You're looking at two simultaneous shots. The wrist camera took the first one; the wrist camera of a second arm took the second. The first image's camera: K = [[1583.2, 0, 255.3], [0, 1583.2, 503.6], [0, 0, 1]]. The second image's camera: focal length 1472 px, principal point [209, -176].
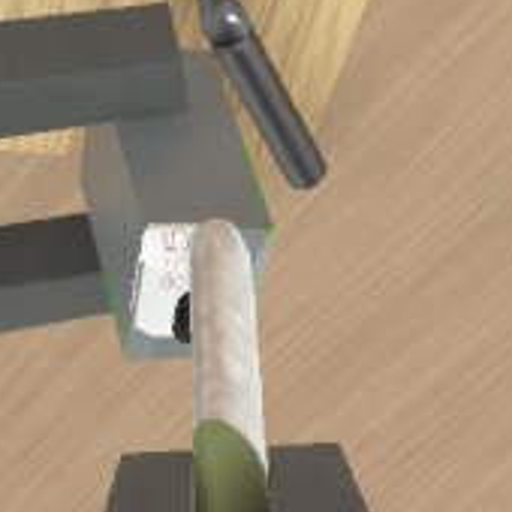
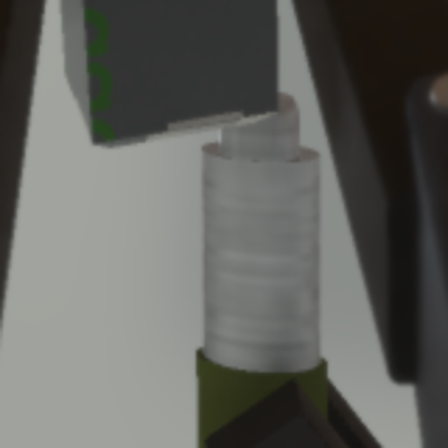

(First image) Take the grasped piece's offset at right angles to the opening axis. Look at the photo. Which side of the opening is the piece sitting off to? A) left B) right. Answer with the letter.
B
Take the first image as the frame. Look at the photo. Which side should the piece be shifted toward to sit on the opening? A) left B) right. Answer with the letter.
A
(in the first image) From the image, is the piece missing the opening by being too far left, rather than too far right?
No
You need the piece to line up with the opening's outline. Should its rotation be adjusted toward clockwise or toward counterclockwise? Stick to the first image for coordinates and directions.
It should be adjusted toward clockwise.
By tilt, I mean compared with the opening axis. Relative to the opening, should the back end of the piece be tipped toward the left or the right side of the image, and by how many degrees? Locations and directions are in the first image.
Toward the right side, 10.3 degrees
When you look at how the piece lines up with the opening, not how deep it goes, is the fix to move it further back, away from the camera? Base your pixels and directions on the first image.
Yes
